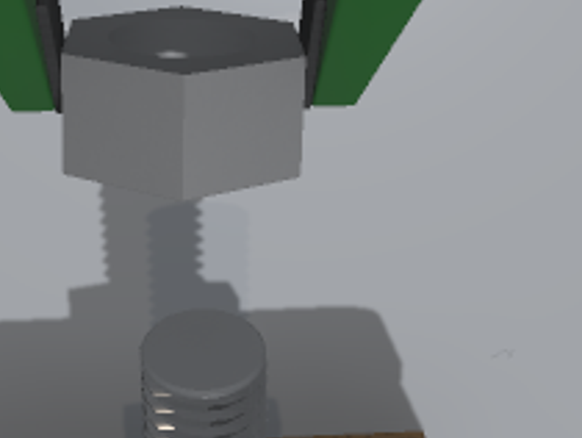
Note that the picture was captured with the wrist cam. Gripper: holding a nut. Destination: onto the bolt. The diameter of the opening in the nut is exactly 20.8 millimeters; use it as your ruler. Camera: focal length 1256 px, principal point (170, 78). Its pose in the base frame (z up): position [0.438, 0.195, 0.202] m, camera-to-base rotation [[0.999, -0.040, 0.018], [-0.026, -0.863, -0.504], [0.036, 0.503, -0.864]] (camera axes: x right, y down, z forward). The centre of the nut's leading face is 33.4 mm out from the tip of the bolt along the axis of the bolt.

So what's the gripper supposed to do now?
Tilt the nut's back end 2.1° left and 13.6° toward the camera, pivoting on its leading end. Shift the nut 0.26 cm right and 0.36 cm toward the camera. Then guide it straight on.
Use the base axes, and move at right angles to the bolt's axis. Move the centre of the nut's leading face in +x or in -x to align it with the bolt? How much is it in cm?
0.25 cm +x
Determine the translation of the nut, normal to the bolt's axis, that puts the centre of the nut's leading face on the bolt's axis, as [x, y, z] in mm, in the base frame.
[2.5, 0.0, 3.7]
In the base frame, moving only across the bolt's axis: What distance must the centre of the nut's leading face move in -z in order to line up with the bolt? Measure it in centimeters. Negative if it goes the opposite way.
-0.37
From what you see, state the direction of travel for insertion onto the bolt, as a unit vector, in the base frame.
[0.00, -1.00, 0.00]
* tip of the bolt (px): (203, 347)
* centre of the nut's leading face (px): (181, 153)
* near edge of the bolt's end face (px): (204, 390)
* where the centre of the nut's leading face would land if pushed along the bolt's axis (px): (185, 332)
